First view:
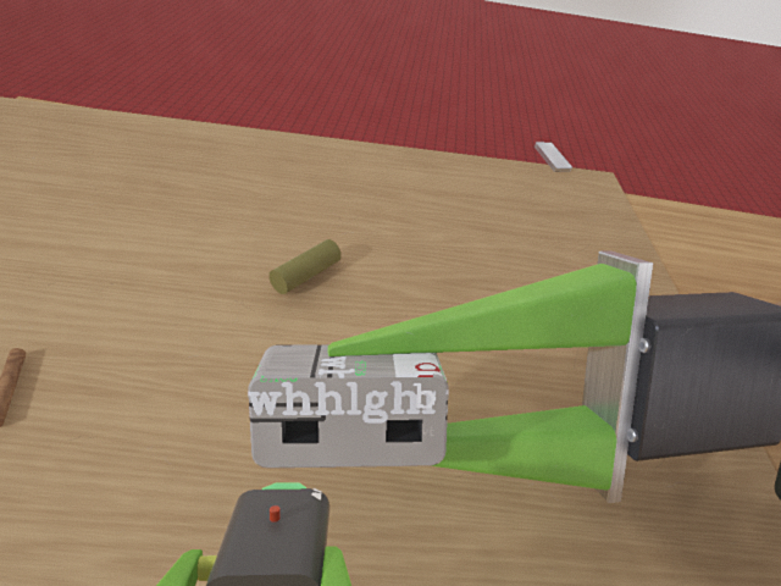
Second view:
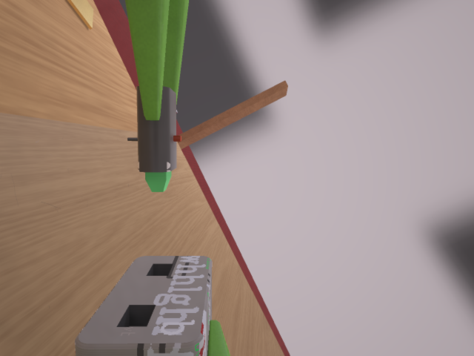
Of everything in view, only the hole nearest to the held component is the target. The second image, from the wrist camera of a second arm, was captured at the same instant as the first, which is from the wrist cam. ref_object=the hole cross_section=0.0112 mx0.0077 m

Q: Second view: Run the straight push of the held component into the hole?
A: Yes. It's lined up and straight, so guide it straight in.
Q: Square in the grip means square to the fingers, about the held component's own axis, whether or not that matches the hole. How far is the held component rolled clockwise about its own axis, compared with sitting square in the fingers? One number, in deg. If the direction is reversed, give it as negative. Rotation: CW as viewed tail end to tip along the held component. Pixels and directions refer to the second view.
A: 0
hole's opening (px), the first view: (300, 432)
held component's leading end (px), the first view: (287, 489)
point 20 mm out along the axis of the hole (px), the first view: (292, 469)
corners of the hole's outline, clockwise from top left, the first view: (281, 421), (318, 420), (319, 443), (282, 443)
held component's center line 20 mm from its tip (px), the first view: (275, 544)
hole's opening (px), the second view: (160, 269)
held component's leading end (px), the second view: (159, 190)
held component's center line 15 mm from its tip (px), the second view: (158, 148)
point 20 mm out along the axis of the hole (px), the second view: (159, 216)
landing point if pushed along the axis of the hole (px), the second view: (160, 269)
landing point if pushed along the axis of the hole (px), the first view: (300, 432)
